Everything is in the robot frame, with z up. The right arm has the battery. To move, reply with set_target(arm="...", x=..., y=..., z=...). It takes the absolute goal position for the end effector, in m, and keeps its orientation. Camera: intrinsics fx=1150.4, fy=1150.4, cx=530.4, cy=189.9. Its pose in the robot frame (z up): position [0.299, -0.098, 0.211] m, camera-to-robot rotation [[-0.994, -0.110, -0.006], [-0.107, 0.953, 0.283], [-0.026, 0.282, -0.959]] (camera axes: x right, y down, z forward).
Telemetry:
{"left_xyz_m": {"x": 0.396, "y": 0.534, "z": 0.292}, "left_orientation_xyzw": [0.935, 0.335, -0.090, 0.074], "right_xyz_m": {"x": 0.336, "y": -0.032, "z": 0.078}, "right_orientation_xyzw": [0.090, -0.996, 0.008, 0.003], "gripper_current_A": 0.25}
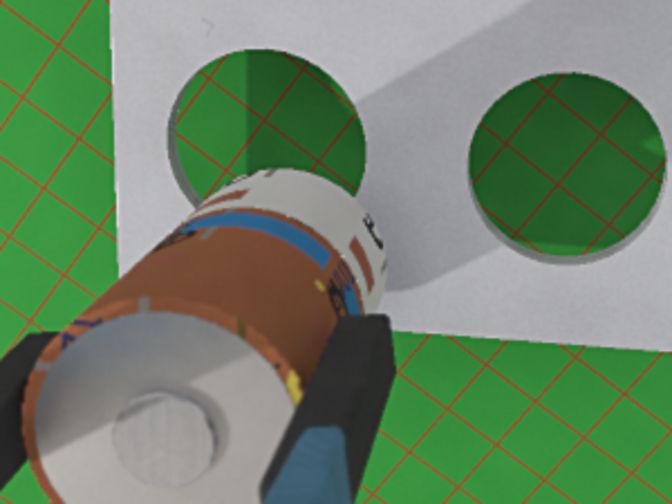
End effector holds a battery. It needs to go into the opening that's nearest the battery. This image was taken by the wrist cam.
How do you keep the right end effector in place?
set_target(arm="right", x=0.336, y=-0.032, z=0.078)
